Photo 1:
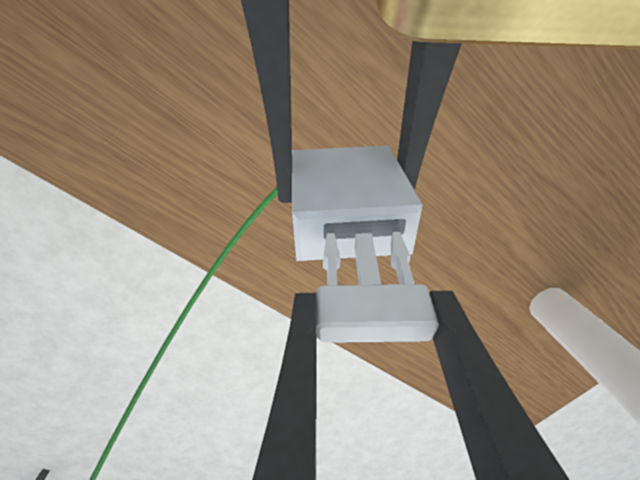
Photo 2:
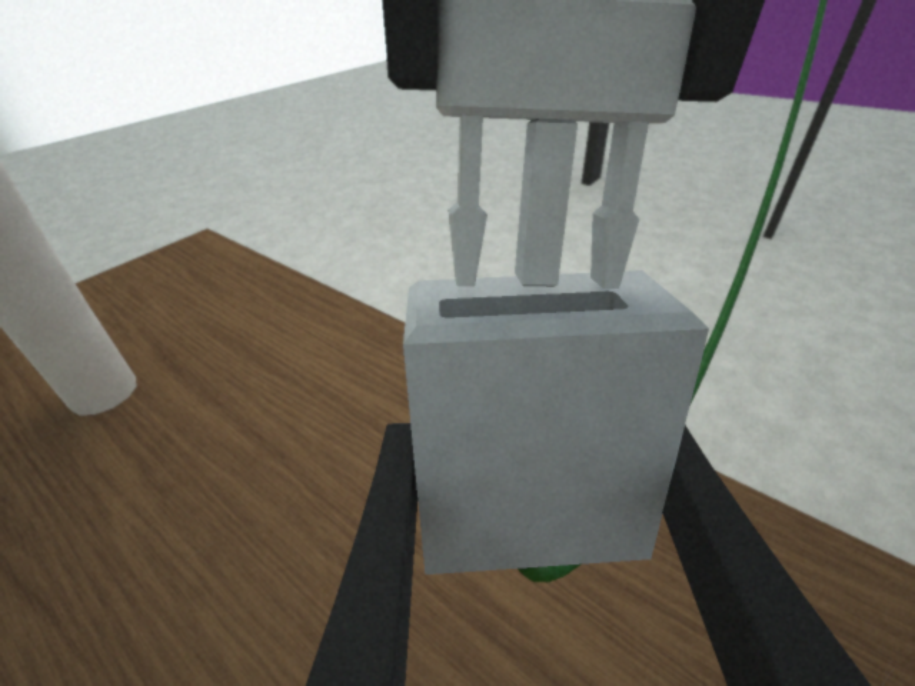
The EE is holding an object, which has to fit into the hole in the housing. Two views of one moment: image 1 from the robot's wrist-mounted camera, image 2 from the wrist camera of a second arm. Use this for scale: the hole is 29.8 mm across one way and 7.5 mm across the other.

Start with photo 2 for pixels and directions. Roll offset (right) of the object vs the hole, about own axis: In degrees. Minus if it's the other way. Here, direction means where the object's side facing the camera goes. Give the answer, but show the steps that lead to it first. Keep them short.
Across its leading end, its midline runs from (455, 280) to (613, 282)
Matched to the hole, that would run from (455, 280) to (613, 282)
So it's rolled about 0°
Final answer: 0
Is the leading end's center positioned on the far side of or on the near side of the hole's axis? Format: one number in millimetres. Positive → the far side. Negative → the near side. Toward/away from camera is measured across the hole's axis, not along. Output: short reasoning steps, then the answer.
Photo 2: leading end at (535, 281), hole at (531, 303)
Photo 1: leading end at (362, 239), hole at (364, 229)
Let g be the gap along the axis, d the offset away from photo 2's camera, and s the offset to the right in photo 2
s ≈ 0.4 mm
In photo 2 it looks 3.6 mm out along the axis: 0.92 g + 0.4 d = 3.6
In photo 1 it looks -1.6 mm across the axis (right is positive): -0.48 d - 0.88 s = -1.6
Solving: g = 2.8 mm, d = 2.6 mm
Final answer: +2.6
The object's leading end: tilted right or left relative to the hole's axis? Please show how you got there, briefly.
Leading end at (535, 281)
30 mm back along its center line: (556, 69)
If it were straight, that would be at (546, 67)
The difference has a component of 10.8 px right
At about 7.58 px/mm, that's 10.8 / 7.58 = 1.4 mm
Its back end leans asin(1.4 / 30) = 3° that way, so its leading end points left
Final answer: left
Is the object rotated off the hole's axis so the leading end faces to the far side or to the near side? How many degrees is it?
near side, 5°
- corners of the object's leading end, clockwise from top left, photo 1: (326, 233), (400, 232), (397, 245), (326, 246)
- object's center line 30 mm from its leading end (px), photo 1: (373, 310)
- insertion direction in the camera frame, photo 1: [-0.07, -0.62, 0.78]
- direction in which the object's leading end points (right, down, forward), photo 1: [0.00, -0.68, 0.73]
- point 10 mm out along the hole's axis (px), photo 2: (534, 242)
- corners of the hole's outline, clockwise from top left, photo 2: (438, 299), (614, 290), (631, 308), (439, 318)
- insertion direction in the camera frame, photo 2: [0.03, 0.88, 0.47]
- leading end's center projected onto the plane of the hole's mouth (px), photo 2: (534, 297)
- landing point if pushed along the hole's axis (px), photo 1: (361, 234)
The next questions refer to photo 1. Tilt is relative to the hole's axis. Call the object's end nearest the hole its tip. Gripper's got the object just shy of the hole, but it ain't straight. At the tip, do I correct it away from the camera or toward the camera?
Away
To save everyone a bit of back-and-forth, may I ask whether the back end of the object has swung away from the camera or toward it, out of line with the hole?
Away
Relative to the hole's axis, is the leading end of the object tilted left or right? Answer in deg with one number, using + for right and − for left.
+5
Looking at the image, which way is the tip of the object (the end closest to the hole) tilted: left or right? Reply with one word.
right
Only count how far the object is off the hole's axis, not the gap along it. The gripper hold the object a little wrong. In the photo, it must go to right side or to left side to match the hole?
Right side
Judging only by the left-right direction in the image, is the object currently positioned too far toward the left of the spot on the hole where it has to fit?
Yes
